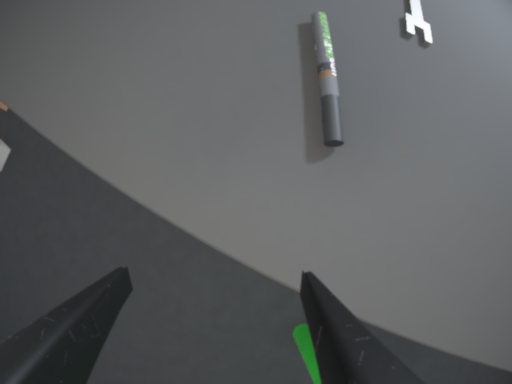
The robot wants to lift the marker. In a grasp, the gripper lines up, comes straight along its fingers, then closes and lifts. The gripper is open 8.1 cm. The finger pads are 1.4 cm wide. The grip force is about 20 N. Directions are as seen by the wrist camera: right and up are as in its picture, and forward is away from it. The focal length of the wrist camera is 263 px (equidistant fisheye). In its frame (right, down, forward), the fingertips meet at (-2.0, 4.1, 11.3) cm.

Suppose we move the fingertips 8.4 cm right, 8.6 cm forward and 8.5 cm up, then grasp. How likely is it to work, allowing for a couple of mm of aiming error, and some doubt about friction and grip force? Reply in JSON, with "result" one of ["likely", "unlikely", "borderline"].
{"result": "likely"}

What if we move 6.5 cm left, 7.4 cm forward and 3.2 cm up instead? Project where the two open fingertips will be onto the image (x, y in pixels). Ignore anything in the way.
(100, 203) and (195, 204)
